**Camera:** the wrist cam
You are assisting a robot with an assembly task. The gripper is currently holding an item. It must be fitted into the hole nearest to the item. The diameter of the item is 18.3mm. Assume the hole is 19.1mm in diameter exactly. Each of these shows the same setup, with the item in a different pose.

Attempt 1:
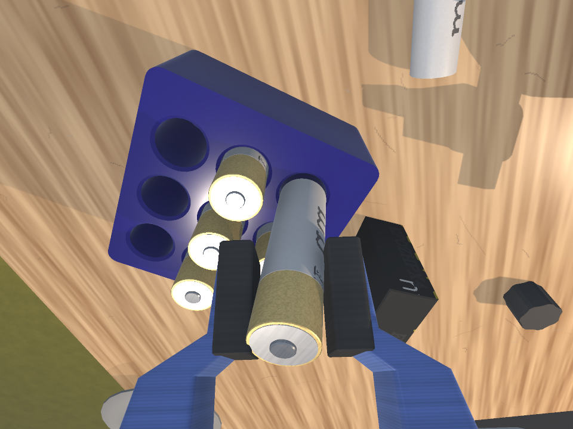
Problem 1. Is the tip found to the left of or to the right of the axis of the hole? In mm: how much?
0.0 mm

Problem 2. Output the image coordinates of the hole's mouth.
[302, 196]

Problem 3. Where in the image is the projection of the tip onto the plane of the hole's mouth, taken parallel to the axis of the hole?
[302, 196]

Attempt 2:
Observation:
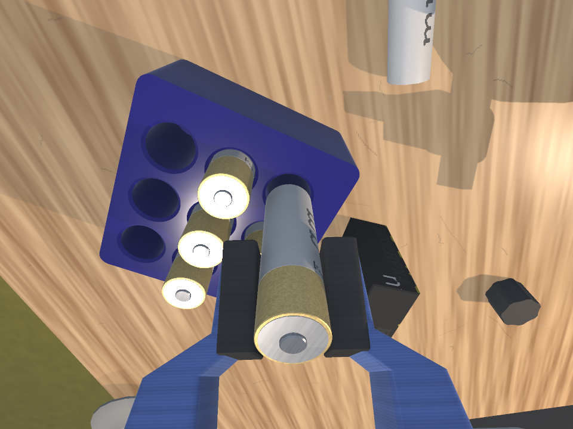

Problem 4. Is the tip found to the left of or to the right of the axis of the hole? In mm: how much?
0.0 mm

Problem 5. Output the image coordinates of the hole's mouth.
[288, 195]

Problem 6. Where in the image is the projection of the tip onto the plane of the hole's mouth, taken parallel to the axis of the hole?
[288, 195]

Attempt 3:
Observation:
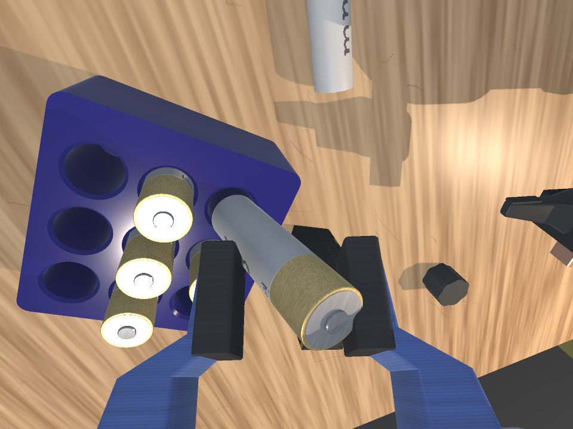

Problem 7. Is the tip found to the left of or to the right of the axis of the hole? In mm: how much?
0.4 mm right

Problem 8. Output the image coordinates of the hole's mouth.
[231, 210]

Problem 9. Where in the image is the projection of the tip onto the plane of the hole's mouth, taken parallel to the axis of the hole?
[232, 210]

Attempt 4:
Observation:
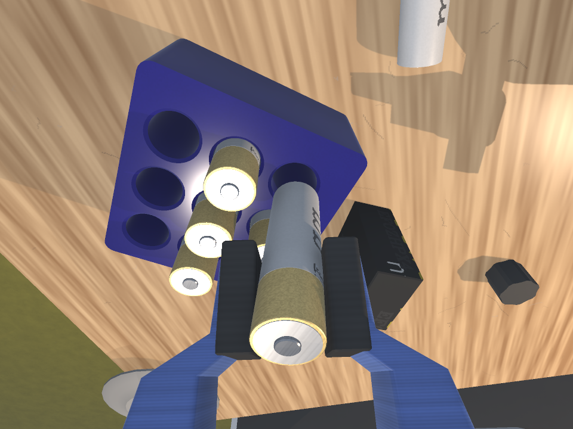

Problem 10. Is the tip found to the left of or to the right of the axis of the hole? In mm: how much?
0.2 mm right

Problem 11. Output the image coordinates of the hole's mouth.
[294, 184]

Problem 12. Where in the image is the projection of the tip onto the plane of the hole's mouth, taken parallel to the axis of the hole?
[295, 190]

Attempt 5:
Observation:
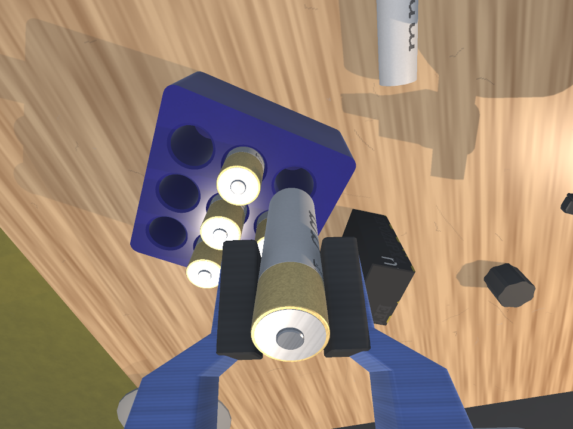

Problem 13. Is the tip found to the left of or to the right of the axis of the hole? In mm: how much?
1.4 mm left

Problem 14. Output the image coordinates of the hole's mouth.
[294, 186]

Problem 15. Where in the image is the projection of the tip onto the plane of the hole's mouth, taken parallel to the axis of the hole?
[290, 180]

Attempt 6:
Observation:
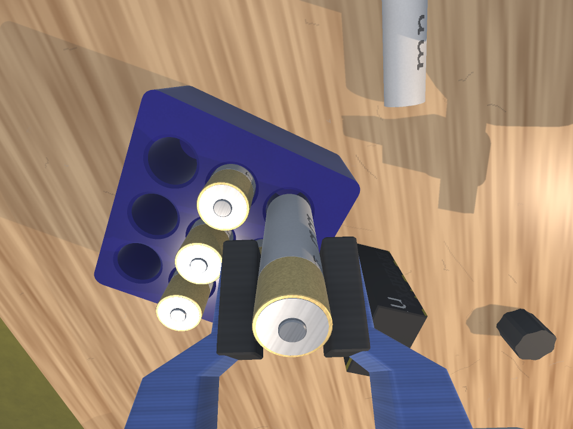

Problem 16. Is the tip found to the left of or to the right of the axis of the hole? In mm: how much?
0.2 mm right

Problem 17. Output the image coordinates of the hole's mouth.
[288, 211]

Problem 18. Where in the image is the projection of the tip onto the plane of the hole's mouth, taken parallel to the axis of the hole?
[289, 211]

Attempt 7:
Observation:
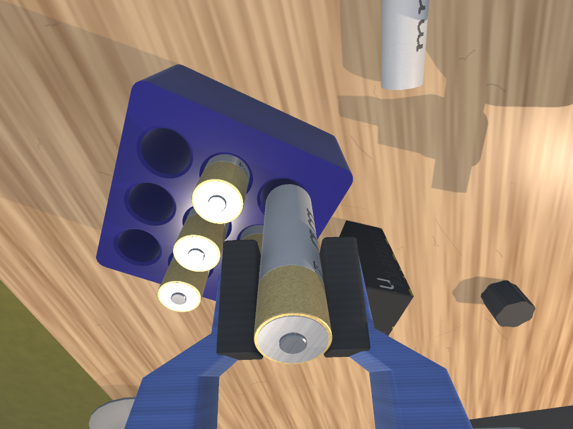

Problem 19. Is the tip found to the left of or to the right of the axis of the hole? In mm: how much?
2.4 mm right

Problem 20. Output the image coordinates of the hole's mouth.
[282, 200]

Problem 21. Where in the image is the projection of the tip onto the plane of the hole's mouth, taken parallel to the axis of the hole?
[288, 195]

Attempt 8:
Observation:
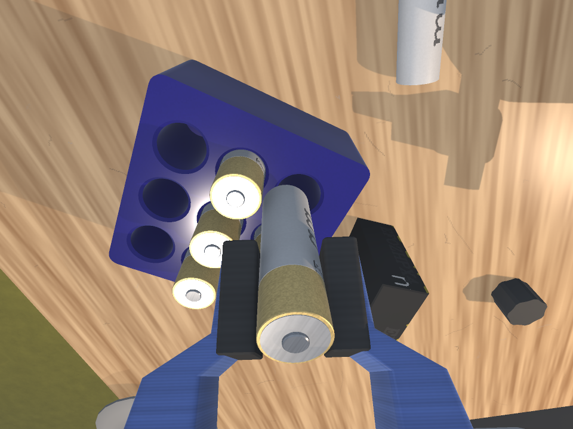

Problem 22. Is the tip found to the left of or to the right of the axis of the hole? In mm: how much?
5.5 mm left

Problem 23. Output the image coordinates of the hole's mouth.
[298, 196]

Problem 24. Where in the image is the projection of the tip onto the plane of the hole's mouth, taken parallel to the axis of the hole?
[285, 196]
